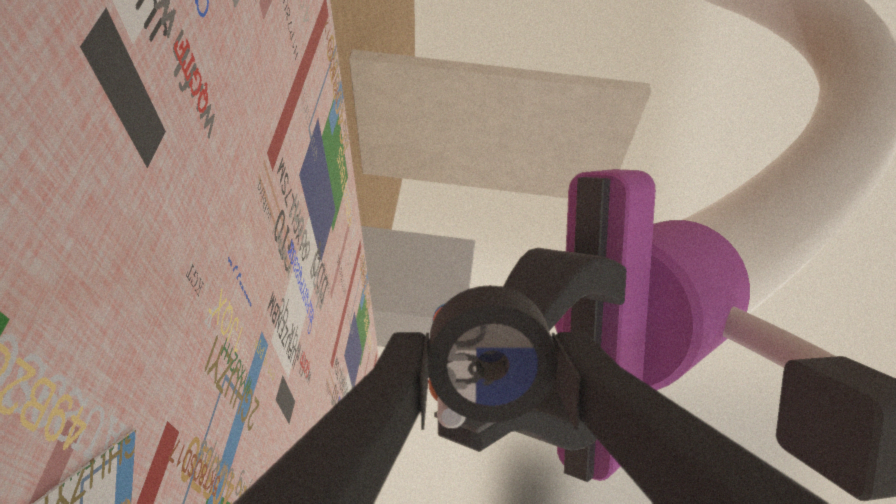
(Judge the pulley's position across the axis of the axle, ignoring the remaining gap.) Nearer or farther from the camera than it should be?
nearer
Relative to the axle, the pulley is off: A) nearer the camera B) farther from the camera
A
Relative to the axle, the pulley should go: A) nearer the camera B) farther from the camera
B
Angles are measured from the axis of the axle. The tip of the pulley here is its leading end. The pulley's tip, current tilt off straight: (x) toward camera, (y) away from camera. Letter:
x
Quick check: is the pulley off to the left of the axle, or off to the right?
It's off to the right.
